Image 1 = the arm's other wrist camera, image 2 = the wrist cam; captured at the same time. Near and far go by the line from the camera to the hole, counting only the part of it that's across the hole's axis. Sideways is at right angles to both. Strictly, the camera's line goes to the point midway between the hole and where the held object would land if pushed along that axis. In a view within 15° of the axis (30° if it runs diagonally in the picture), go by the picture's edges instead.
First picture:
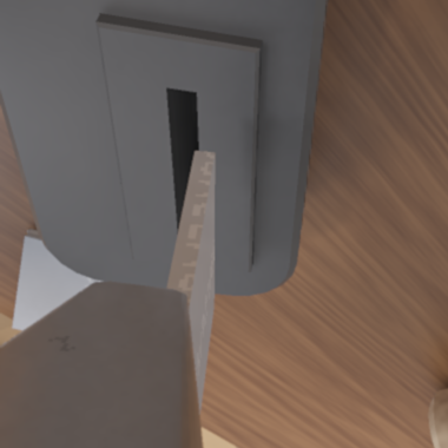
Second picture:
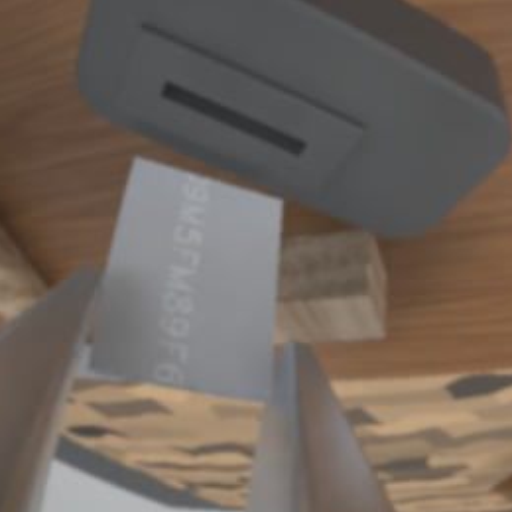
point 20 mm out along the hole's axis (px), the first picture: (149, 290)
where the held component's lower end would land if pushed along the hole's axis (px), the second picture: (224, 136)
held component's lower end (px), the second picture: (208, 182)
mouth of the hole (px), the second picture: (234, 119)
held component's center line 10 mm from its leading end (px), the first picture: (196, 292)
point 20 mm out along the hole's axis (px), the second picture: (202, 211)
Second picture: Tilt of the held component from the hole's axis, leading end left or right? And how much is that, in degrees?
7 degrees left
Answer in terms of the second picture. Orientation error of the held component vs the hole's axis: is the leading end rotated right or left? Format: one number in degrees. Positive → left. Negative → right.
7
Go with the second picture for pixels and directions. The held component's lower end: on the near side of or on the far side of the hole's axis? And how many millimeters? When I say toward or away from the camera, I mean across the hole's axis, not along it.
4 mm to the far side
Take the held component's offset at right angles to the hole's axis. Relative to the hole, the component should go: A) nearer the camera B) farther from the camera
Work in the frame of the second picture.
A
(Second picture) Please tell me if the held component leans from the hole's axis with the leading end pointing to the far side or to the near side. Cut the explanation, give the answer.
near side
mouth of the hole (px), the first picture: (186, 170)
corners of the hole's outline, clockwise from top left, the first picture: (166, 87), (196, 92), (202, 238), (177, 235)
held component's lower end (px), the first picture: (205, 234)
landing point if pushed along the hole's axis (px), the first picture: (220, 175)
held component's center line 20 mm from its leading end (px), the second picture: (190, 302)
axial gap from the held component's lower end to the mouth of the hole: 11 mm
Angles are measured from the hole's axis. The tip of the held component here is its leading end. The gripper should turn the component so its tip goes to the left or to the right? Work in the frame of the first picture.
So the tip goes to the right.
